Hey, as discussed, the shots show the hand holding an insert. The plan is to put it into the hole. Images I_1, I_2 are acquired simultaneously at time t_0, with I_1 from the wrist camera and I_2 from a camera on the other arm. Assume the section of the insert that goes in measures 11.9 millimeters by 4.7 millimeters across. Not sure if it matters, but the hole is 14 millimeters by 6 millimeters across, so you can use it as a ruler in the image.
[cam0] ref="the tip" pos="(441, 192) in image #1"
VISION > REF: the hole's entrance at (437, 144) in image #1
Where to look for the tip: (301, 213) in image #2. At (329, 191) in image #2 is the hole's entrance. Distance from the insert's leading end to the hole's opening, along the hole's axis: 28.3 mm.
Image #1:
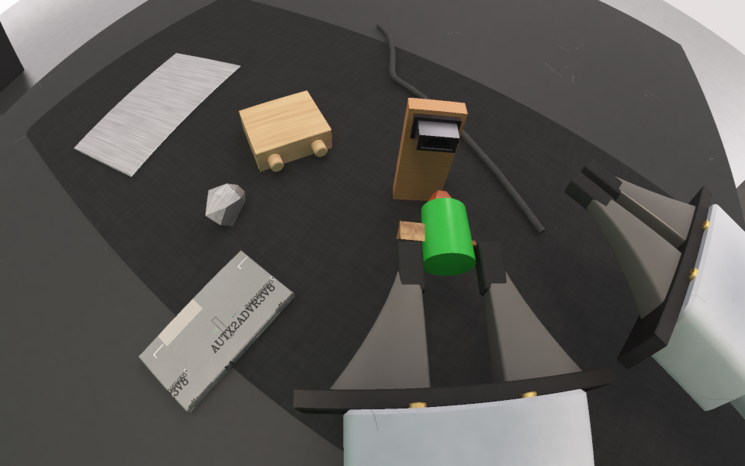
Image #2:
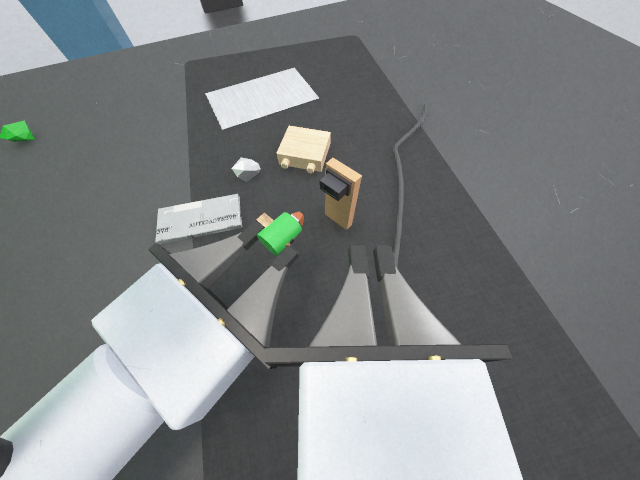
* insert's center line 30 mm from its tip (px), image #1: (448, 259)
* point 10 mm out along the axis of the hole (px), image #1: (439, 160)
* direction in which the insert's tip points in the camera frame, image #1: [0.01, -0.85, 0.53]
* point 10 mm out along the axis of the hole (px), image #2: (320, 199)
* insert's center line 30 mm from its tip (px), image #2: (269, 243)
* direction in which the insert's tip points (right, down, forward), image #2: [0.66, -0.67, 0.34]
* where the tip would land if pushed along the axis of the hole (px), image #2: (327, 189)
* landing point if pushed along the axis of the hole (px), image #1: (435, 142)
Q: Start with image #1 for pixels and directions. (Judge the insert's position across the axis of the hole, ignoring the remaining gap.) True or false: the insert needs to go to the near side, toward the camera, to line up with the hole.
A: False
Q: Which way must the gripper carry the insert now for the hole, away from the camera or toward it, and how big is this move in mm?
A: Away from the camera, 1 mm.
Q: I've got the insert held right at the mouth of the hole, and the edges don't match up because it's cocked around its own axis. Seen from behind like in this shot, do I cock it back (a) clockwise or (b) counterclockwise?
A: b
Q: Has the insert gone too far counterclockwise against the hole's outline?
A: No
